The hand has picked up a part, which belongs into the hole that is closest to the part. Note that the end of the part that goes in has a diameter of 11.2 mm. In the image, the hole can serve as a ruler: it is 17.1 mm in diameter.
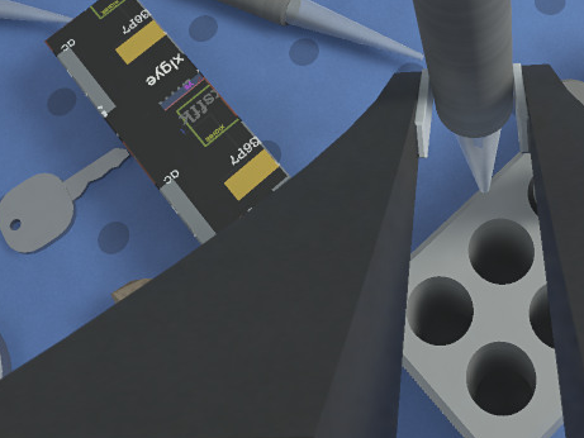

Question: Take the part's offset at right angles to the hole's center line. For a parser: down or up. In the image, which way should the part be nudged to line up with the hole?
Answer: down
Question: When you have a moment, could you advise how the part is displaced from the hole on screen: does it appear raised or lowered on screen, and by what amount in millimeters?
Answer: Raised, 5.6 mm
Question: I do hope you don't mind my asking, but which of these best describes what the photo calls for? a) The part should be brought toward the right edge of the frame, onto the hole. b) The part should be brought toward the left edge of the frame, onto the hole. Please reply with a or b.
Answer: a
